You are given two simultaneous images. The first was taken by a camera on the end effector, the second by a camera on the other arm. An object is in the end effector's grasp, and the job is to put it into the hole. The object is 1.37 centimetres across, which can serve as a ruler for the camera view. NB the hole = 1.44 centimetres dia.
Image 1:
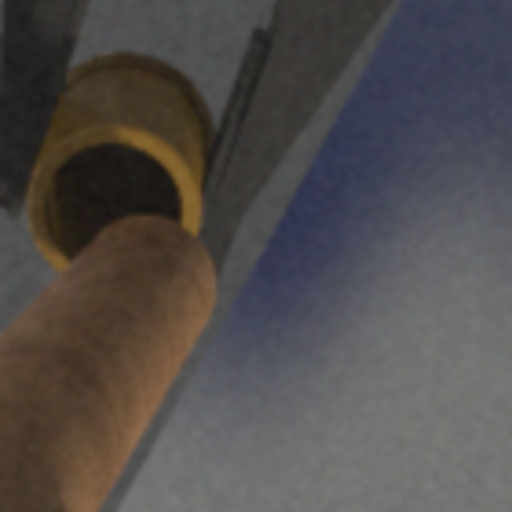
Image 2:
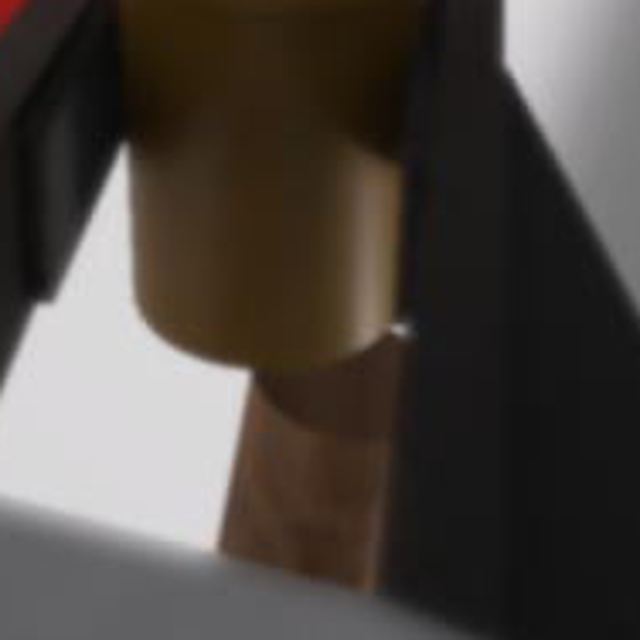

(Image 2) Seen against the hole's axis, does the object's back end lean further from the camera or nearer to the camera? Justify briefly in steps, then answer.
Tip at (351, 376)
10 mm back along its center line: (325, 488)
If it were straight, that would be at (347, 484)
The difference has a component of 5.5 px nearer to the camera
At about 9.99 px/mm, that's 5.5 / 9.99 = 0.6 mm
Its back end leans asin(0.6 / 10) = 3° that way, so its tip points further from the camera
So: Nearer
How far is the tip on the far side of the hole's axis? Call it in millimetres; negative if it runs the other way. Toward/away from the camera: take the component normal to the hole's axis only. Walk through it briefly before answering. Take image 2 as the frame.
Image 2: tip at (351, 376), hole at (272, 285)
Image 1: tip at (147, 284), hole at (113, 211)
Let g be the gap along the axis, d the offset away from image 2's camera, and s the offset to the right in image 2
s ≈ 5.4 mm
In image 2 it looks 6.3 mm out along the axis: 0.79 g - 0.61 d + 0.02 s = 6.3
In image 1 it looks 6.3 mm out along the axis: 0.29 g + 0.92 d + 0.24 s = 6.3
Solving: g = 9.7 mm, d = 2.4 mm
So: 2.4
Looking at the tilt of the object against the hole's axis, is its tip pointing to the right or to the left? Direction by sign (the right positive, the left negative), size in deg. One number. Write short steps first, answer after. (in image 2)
Tip at (351, 376)
10 mm back along its center line: (325, 488)
If it were straight, that would be at (347, 484)
The difference has a component of 22.2 px to the left
At about 14.05 px/mm, that's 22.2 / 14.05 = 1.6 mm
Its back end leans asin(1.6 / 10) = 9° that way, so its tip points to the right
So: 9
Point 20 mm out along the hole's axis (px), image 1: (102, 274)
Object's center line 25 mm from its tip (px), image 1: (102, 343)
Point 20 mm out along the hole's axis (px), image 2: (271, 512)
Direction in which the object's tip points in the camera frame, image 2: [0.22, -0.88, -0.42]
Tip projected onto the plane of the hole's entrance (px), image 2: (354, 263)
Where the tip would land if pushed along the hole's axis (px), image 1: (151, 254)
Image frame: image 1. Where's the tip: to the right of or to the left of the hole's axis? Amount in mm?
4.4 mm right
